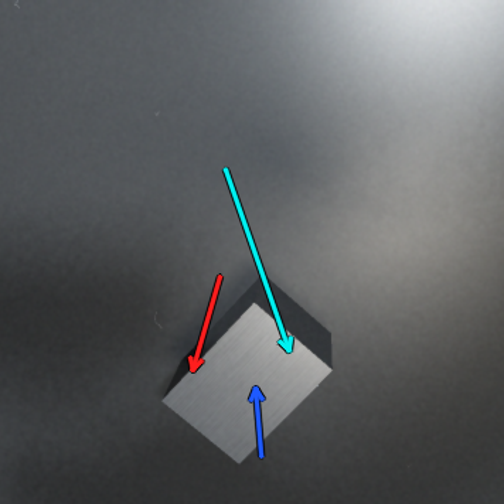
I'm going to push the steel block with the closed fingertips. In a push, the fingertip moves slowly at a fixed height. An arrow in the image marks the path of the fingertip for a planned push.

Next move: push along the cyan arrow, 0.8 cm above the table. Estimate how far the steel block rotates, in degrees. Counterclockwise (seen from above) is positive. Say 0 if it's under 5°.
-34
